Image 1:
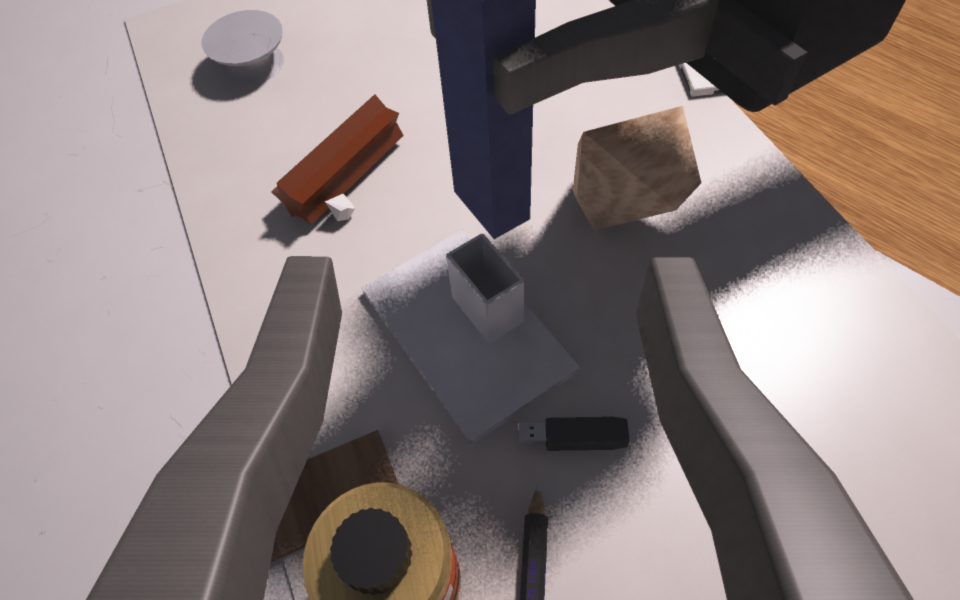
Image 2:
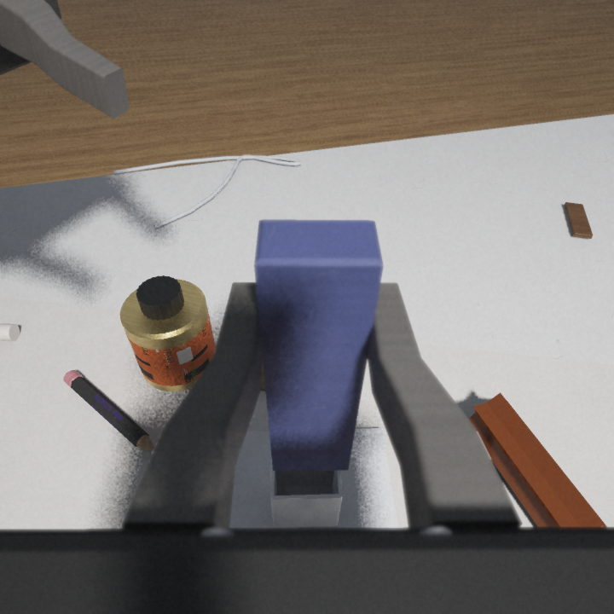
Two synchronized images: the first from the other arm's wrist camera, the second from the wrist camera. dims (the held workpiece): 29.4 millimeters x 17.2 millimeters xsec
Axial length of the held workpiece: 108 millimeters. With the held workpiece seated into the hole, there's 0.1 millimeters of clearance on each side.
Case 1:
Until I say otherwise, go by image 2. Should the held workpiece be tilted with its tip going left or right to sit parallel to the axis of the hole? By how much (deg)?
0 deg
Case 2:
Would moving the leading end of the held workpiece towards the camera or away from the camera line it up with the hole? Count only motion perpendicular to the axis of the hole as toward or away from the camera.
away
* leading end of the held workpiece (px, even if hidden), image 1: (491, 207)
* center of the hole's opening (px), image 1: (484, 267)
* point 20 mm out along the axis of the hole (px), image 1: (482, 240)
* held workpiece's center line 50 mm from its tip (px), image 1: (487, 115)
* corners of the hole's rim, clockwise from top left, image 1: (449, 254), (481, 236), (520, 280), (487, 300)
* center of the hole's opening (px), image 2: (305, 476)
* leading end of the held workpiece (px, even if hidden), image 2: (310, 451)
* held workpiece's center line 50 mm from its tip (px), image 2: (312, 379)
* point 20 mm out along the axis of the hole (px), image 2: (306, 456)
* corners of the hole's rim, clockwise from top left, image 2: (274, 459), (335, 457), (338, 493), (274, 495)
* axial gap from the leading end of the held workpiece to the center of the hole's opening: 37 mm
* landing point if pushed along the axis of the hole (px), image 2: (308, 489)
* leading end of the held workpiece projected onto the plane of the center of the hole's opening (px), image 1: (494, 258)
